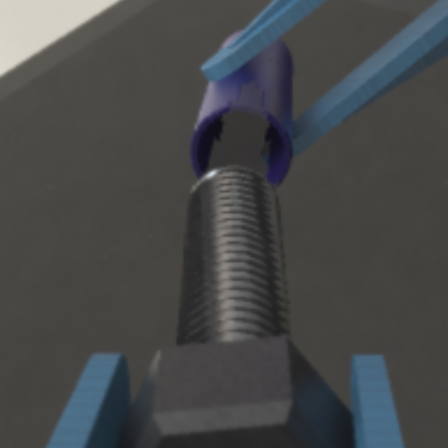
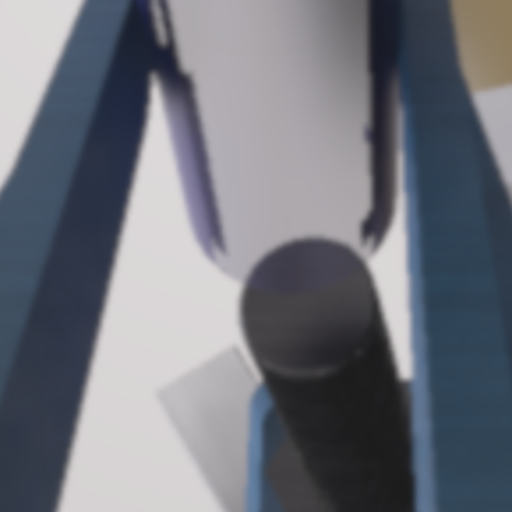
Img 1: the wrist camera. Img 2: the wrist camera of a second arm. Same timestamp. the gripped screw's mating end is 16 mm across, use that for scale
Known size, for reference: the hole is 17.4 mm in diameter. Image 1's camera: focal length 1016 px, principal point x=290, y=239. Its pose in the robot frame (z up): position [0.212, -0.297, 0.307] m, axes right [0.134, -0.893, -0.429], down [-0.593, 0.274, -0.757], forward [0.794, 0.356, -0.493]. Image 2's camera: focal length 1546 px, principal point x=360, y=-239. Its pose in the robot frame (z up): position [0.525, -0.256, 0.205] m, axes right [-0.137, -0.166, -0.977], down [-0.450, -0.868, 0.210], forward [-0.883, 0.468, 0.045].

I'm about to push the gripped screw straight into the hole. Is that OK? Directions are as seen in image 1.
No. Swing the gripped screw's tail end 4 degrees to the left and 4 degrees toward the viewer, pivoting on its tip. Then slide it straight in.

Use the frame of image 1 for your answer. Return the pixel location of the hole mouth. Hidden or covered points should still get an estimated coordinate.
x=240, y=154

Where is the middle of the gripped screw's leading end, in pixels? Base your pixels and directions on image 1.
x=233, y=206

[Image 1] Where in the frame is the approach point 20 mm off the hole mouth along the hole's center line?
x=235, y=189

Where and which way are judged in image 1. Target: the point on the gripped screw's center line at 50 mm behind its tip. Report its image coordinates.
x=234, y=377

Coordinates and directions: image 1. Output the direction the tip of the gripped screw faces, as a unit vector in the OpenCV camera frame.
[-0.05, -0.47, 0.88]

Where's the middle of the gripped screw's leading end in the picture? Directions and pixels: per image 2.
x=306, y=302

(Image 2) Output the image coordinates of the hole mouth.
x=292, y=192

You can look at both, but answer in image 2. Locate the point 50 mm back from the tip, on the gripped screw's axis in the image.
x=359, y=447

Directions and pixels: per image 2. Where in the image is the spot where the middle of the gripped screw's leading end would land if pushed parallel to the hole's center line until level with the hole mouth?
x=295, y=192

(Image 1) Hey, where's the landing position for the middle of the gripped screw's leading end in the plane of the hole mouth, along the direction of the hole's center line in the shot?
x=241, y=155
